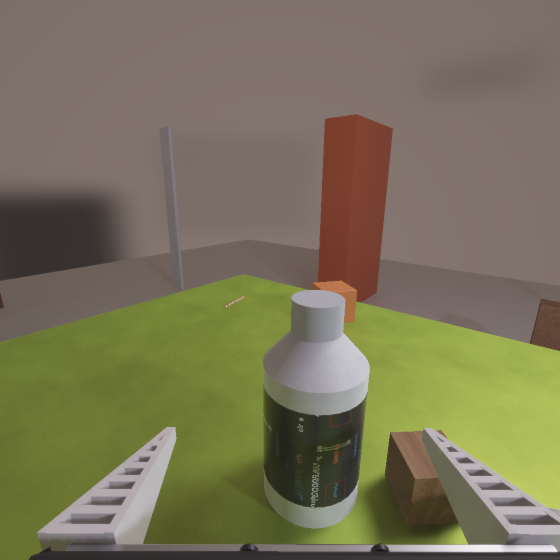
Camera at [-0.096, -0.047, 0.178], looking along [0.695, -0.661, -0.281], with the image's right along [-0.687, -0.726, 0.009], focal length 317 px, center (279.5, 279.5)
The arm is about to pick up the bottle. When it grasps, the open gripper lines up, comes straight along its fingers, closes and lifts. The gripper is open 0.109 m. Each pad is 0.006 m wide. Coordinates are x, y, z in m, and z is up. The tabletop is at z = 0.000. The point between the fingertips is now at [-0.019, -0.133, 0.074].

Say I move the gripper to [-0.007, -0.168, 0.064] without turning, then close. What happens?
It's held firmly, and lifts cleanly.

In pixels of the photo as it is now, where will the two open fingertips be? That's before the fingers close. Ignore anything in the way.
[227, 402] and [425, 403]

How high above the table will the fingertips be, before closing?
0.064 m
